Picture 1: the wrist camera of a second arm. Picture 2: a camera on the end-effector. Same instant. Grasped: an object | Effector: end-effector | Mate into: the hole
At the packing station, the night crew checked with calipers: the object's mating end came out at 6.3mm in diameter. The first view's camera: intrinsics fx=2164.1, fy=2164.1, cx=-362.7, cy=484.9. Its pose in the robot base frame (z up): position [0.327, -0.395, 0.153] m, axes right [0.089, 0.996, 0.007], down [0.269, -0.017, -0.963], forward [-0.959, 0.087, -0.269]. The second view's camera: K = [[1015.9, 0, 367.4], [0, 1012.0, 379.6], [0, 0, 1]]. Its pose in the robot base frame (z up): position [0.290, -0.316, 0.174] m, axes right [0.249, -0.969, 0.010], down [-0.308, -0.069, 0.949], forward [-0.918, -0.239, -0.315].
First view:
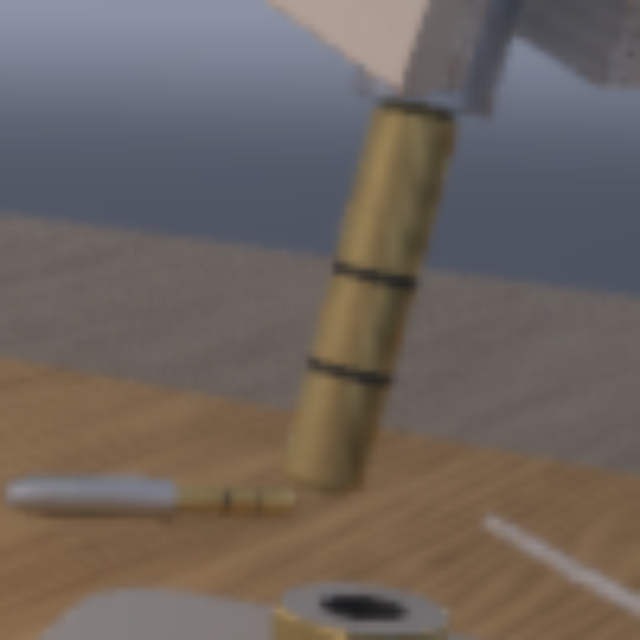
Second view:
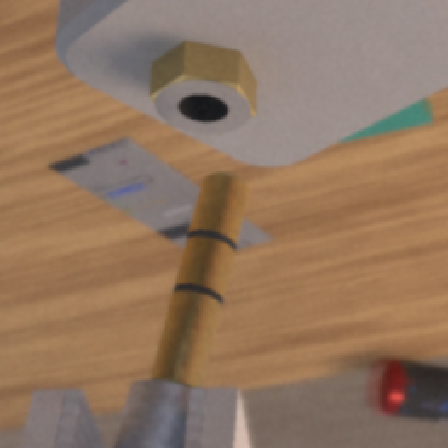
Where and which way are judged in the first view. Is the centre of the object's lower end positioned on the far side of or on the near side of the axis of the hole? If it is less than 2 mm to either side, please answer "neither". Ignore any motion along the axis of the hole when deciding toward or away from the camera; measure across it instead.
neither
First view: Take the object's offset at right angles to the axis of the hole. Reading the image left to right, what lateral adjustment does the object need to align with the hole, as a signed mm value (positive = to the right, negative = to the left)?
+4.1 mm
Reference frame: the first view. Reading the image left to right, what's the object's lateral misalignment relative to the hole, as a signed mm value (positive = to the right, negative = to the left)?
-4.1 mm
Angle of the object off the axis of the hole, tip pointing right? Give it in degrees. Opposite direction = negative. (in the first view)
-9
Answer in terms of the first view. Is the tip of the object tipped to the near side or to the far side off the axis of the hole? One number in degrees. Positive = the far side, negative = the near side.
-7
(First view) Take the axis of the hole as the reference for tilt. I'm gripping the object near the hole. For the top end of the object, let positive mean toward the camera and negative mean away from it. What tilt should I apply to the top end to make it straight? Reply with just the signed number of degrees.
7
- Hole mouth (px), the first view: x=362, y=608
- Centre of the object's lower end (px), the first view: x=319, y=489
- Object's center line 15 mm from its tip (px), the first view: x=368, y=300
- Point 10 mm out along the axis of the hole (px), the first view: x=375, y=485
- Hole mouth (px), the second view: x=203, y=108
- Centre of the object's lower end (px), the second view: x=227, y=180
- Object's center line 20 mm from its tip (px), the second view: x=192, y=319
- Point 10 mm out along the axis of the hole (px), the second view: x=200, y=175
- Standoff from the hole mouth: 9.3 mm
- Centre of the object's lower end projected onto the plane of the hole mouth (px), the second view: x=230, y=119
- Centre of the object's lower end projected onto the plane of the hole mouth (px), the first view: x=308, y=602
